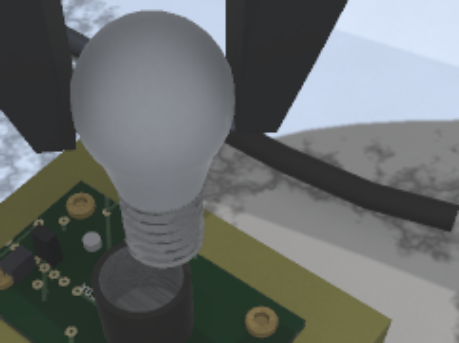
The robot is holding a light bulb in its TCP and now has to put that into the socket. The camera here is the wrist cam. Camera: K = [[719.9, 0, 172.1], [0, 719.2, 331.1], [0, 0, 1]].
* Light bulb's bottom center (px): [165, 239]
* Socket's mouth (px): [141, 276]
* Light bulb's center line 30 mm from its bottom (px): [149, 62]
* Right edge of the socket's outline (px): [183, 271]
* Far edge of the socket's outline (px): [137, 244]
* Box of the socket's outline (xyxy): [99, 243, 183, 312]
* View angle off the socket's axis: 37 deg
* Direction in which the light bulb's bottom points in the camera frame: [0.05, 0.58, 0.82]
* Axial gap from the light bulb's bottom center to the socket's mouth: 7.0 mm
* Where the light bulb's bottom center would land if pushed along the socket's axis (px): [168, 268]
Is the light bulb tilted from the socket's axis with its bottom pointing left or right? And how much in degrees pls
Left, 1 deg
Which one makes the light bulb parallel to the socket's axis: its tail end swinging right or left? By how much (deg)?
Left, 1 deg
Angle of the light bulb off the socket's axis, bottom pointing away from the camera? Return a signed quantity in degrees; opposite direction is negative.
-3
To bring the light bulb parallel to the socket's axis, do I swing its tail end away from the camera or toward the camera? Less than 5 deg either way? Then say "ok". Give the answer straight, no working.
ok
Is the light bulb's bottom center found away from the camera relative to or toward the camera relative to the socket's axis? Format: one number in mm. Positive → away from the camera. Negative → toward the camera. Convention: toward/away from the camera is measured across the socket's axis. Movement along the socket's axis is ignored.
1.0
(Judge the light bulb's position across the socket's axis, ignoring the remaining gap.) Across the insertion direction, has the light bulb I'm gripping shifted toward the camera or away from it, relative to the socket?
It has shifted away from the camera.
